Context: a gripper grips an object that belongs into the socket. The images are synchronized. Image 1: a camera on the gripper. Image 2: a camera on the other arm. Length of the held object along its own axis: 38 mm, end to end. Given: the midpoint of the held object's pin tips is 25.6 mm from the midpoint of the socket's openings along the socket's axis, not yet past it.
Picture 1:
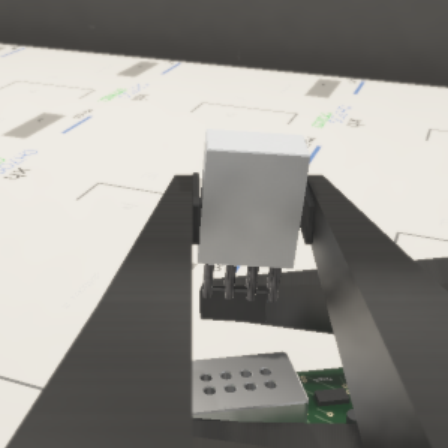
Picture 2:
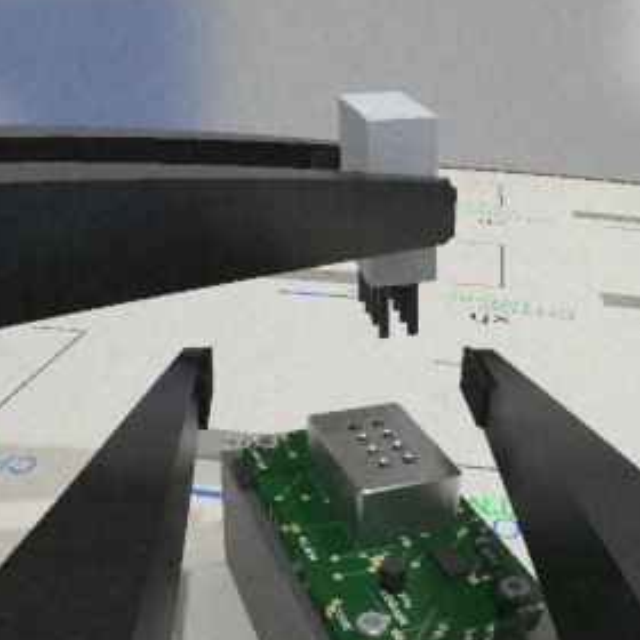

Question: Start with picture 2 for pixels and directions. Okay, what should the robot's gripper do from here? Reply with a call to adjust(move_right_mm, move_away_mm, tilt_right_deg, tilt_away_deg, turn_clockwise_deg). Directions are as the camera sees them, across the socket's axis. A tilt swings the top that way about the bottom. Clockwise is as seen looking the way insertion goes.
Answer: adjust(0.0, -0.4, 2, 4, -9)
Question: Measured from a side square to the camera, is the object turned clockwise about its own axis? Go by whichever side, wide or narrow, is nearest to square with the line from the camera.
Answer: no
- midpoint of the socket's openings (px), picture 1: x=238, y=380
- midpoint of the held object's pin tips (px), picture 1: x=239, y=291
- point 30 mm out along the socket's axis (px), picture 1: x=241, y=275
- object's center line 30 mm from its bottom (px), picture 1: x=252, y=176
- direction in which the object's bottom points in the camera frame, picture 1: [-0.07, 0.89, 0.45]
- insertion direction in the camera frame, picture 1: [0.00, 0.91, 0.40]
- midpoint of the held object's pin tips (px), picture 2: x=386, y=316
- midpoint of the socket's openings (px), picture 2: x=380, y=442
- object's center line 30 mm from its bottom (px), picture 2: x=385, y=152
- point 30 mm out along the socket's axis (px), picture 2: x=387, y=293
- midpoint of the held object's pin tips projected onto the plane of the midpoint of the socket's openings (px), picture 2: x=381, y=441
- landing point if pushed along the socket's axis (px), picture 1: x=236, y=380
